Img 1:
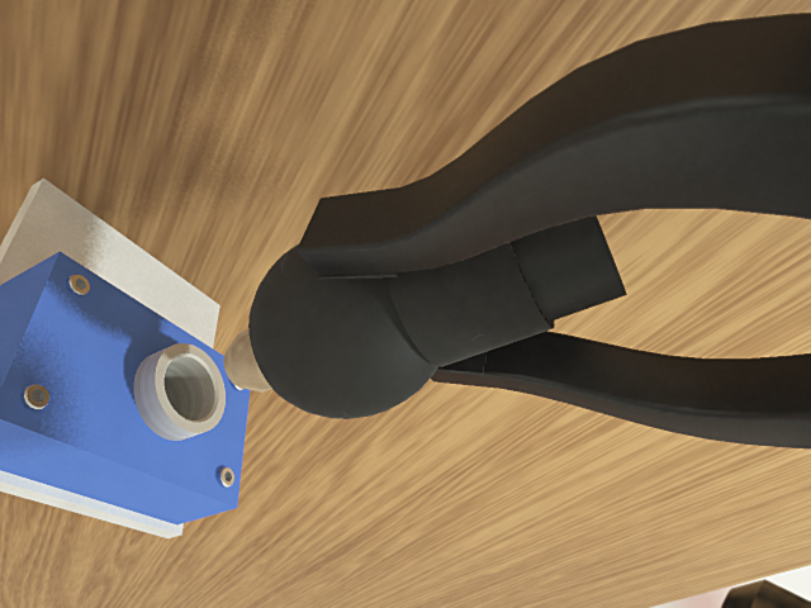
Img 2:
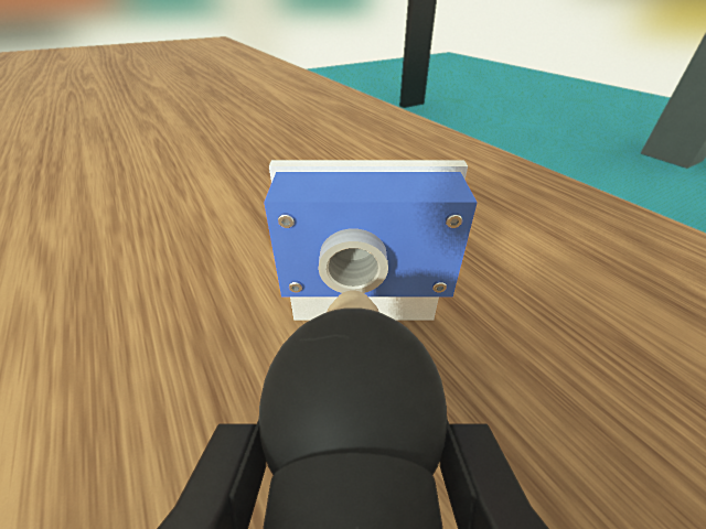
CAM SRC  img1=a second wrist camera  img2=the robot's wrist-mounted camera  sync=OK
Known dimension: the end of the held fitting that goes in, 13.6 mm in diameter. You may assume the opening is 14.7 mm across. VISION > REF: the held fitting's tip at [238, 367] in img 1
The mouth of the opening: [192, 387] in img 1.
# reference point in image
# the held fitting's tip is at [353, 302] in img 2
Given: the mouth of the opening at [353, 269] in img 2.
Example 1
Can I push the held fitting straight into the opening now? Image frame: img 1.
Yes. It's lined up and straight, so guide it straight in.
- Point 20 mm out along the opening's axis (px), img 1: [264, 358]
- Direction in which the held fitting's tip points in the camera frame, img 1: [-0.87, 0.35, 0.34]
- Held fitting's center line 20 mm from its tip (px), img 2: [353, 367]
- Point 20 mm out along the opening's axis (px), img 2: [353, 321]
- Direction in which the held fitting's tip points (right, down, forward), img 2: [0.00, -0.64, 0.77]
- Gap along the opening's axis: 1.3 cm
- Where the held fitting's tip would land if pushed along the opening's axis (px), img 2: [353, 270]
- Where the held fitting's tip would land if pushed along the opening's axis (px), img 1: [193, 385]
